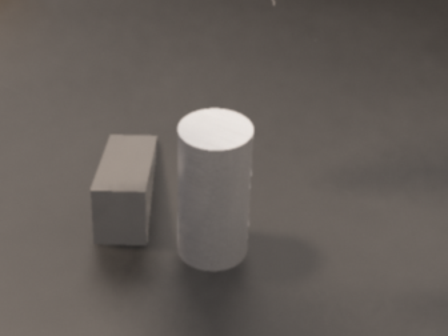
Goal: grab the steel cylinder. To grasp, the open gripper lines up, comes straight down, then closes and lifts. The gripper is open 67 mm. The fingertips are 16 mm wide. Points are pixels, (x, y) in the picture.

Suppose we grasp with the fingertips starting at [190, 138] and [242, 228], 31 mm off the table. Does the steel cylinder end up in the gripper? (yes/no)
yes
